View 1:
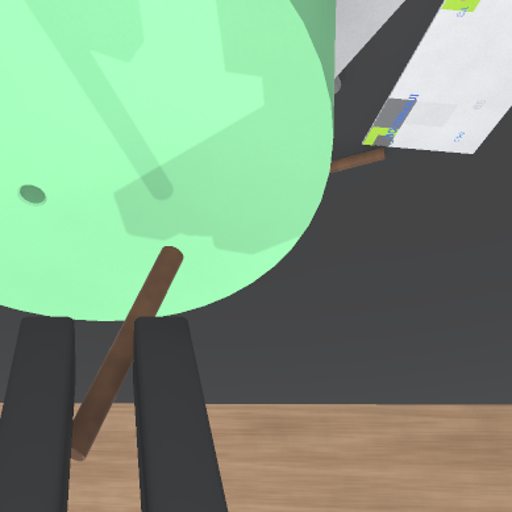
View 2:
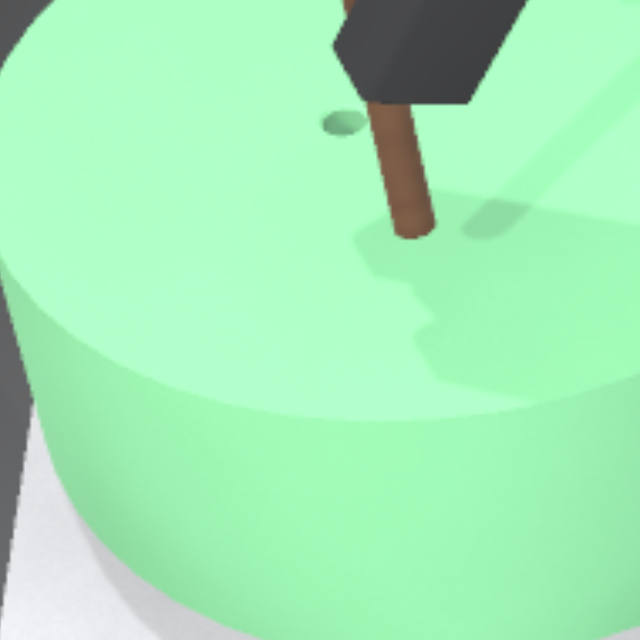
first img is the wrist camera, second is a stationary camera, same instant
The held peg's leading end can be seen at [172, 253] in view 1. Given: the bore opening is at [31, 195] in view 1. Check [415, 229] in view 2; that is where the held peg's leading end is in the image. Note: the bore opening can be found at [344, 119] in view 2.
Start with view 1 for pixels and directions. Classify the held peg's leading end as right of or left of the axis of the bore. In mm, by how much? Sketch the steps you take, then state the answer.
Tip at [172, 253], bore at [31, 195]
Gap along the axis ≈ 7.9 mm
Pushed straight in, it lands at [177, 226]
Its miss has a component of 149.1 px right
Scale that way ≈ 4.3 px/mm
Offset = 149.1 / 4.3 = 34.7 mm
Answer: right, 34.7 mm
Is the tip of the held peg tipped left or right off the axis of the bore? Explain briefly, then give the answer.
Tip at [172, 253]
50 mm back along its center line: [76, 445]
If it were straight, that would be at [134, 462]
The difference has a component of 59.4 px left
At about 5.33 px/mm, that's 59.4 / 5.33 = 11.1 mm
Its back end leans asin(11.1 / 50) = 13° that way, so its tip points right
Answer: right
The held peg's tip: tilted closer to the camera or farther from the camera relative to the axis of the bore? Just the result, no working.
closer
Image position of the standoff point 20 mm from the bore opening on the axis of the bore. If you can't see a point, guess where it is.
[8, 262]
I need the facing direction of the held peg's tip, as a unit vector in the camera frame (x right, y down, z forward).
[0.42, -0.77, 0.48]
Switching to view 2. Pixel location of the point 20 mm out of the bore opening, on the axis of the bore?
[327, 5]
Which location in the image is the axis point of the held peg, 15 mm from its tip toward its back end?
[392, 125]
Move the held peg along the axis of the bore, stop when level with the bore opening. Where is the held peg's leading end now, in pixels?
[421, 275]
